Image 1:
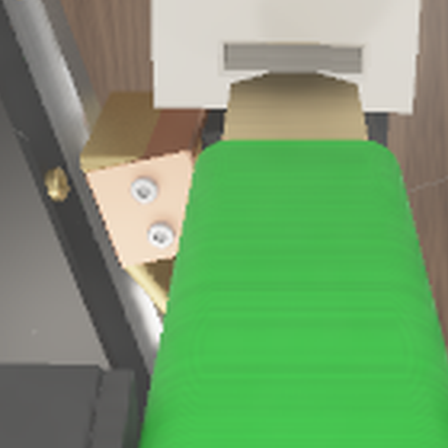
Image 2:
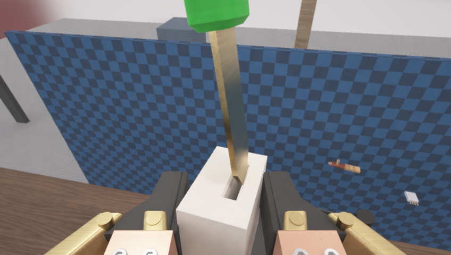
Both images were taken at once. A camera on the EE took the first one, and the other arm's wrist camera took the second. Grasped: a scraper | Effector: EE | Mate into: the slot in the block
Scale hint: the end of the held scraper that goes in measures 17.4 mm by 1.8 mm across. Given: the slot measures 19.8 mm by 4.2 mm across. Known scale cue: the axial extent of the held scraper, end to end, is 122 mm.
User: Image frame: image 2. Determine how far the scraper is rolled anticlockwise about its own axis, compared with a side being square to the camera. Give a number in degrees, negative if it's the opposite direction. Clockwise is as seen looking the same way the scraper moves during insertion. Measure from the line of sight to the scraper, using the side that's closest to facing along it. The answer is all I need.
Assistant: -17
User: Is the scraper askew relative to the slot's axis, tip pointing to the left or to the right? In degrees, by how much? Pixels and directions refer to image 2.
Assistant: Right, 10°
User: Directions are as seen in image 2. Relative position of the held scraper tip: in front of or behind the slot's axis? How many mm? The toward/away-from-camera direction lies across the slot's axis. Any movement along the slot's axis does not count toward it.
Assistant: In front, 0.4 mm
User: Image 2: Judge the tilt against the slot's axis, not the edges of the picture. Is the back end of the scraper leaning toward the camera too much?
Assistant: No
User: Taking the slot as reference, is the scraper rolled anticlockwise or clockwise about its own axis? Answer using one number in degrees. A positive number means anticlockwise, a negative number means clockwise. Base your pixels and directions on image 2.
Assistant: +1
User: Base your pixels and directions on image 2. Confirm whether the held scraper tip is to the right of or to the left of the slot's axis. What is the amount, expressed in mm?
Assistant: Right, 2.1 mm
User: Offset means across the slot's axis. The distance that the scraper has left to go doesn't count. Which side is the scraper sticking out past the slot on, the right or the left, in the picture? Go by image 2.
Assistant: right
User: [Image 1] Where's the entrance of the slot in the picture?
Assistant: [293, 60]
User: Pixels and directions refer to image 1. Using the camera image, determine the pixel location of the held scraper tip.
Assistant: [293, 75]
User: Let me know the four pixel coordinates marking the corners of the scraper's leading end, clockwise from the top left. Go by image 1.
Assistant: [269, 72], [317, 72], [317, 78], [269, 78]
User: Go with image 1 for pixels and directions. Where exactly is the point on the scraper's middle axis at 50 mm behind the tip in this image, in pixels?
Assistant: [296, 187]
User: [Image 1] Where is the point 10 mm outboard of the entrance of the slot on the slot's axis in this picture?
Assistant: [294, 90]
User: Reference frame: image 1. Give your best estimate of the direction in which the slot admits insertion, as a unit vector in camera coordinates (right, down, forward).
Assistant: [-0.01, -0.45, 0.89]
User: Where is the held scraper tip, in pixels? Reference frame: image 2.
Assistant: [243, 178]
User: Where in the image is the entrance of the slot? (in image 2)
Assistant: [237, 178]
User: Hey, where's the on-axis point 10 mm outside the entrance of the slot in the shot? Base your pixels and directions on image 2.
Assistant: [239, 155]
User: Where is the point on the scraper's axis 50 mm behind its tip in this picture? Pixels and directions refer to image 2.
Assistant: [222, 27]
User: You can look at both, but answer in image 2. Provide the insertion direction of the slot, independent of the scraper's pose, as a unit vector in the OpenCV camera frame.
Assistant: [-0.03, 0.88, 0.48]
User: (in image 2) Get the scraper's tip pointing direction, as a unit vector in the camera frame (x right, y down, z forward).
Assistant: [0.14, 0.89, 0.43]
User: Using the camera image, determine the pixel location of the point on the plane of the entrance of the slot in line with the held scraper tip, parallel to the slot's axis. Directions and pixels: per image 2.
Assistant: [243, 179]
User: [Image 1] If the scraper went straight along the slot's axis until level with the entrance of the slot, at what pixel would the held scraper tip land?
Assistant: [293, 74]
